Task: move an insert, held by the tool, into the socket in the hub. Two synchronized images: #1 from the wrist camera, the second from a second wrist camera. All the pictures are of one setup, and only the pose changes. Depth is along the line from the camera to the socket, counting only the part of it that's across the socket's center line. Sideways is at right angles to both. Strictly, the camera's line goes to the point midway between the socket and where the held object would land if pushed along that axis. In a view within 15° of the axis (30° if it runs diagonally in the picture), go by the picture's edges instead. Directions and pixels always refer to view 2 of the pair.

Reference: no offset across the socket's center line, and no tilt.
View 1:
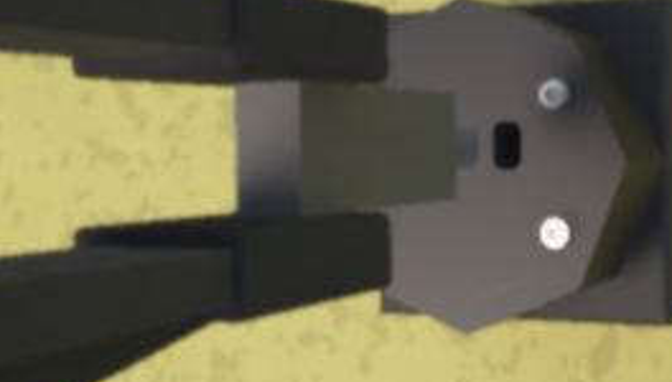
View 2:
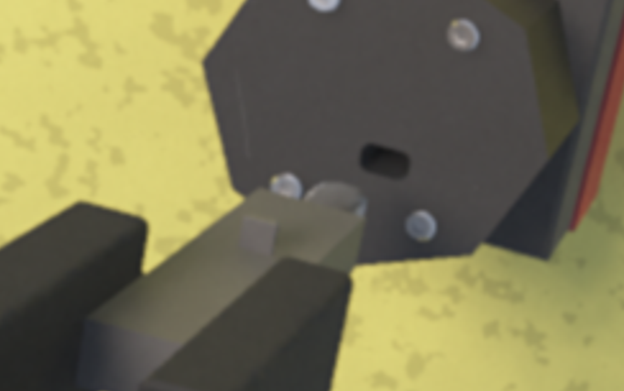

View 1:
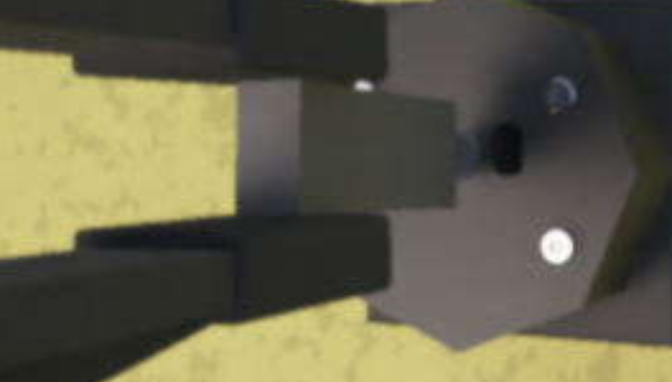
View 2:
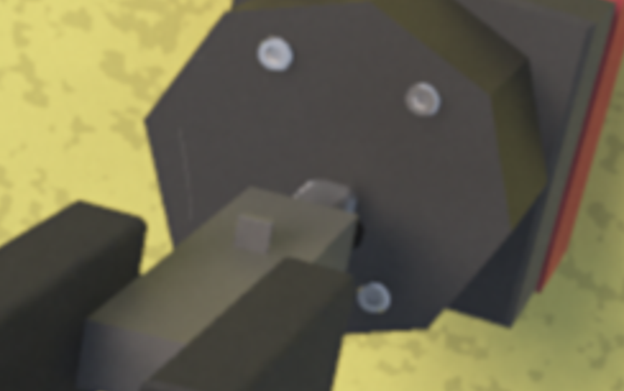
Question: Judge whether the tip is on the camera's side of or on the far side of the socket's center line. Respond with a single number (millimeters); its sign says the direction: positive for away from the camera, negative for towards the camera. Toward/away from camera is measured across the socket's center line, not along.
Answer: -4.1
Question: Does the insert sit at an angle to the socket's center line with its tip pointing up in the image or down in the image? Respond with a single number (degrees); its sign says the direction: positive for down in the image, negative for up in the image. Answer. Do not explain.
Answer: -2
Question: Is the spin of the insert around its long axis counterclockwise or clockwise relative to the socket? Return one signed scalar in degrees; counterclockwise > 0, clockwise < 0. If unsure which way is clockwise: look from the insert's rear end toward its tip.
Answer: 2
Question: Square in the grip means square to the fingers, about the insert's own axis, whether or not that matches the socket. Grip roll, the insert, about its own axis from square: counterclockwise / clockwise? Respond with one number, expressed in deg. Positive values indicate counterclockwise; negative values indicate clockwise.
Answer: 0
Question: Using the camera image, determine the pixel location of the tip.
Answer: (336, 192)
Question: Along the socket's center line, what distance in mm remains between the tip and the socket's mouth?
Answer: 0.2 mm

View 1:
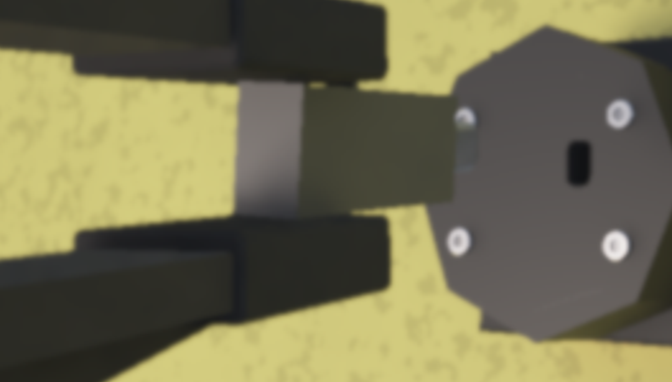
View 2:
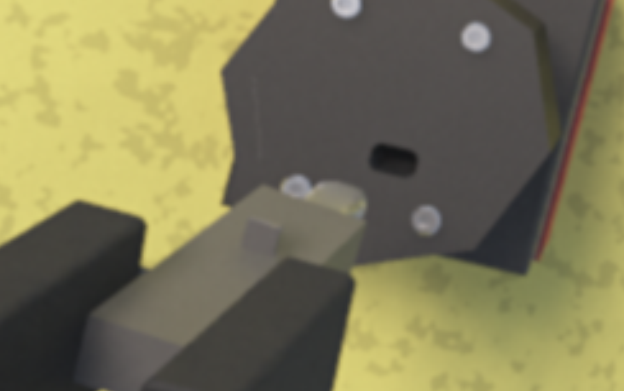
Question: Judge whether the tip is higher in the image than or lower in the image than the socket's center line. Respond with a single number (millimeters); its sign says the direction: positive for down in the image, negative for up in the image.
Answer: -0.1
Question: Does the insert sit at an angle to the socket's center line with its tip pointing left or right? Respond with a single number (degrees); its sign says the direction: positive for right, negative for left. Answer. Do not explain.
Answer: 9
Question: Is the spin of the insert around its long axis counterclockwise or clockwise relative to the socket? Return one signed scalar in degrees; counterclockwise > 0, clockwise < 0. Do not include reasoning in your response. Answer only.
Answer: -4
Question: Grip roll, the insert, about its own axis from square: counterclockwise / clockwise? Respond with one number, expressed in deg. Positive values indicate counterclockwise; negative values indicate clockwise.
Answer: -4
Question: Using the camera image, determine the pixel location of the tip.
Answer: (347, 194)
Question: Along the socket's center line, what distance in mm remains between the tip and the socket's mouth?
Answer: 28.2 mm

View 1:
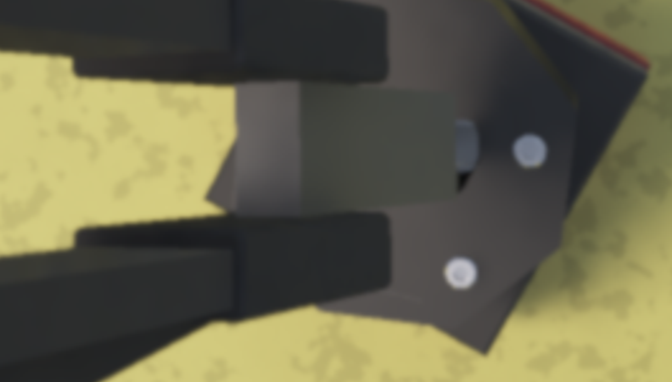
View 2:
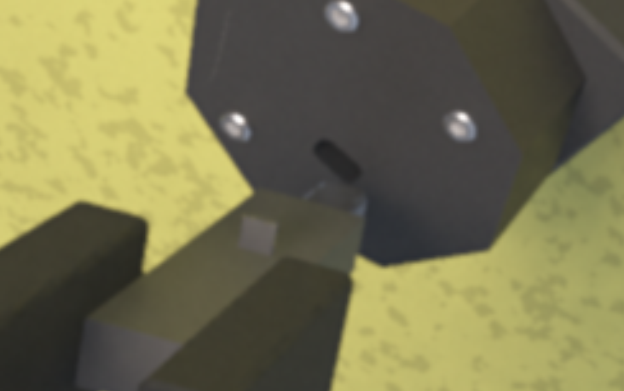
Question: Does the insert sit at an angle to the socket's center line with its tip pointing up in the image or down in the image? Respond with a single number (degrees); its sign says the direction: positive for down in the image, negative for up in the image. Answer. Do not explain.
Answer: 2
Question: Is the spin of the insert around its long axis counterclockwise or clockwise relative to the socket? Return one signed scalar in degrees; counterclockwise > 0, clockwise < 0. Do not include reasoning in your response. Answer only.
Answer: 32
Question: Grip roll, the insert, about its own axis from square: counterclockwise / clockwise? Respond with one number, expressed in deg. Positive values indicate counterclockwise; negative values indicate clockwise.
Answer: 0
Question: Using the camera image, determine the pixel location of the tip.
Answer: (347, 194)
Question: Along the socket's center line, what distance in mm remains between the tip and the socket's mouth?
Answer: 2.8 mm

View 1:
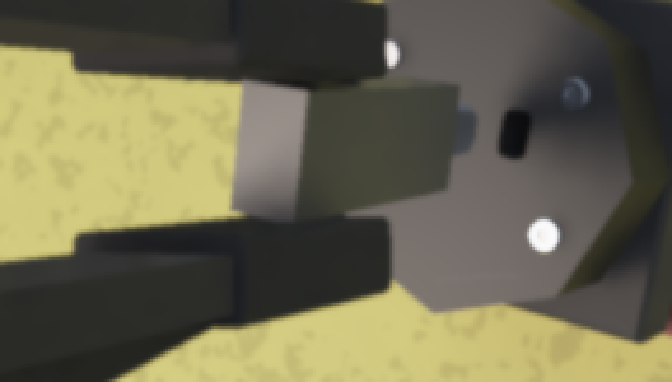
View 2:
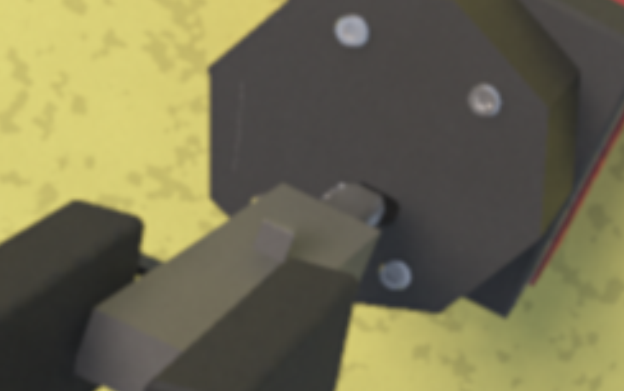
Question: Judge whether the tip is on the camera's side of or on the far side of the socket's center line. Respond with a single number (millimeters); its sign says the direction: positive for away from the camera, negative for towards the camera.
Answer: -4.1
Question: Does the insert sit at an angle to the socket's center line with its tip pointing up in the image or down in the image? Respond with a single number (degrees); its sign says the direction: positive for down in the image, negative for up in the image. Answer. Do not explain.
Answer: 3
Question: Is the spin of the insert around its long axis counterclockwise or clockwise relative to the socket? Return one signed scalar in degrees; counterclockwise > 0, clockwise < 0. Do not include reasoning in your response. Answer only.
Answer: 3
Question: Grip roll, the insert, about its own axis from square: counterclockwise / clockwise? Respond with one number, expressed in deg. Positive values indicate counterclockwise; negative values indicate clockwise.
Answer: -10
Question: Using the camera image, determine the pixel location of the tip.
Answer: (365, 197)
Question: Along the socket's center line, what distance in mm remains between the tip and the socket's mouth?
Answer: 6.9 mm
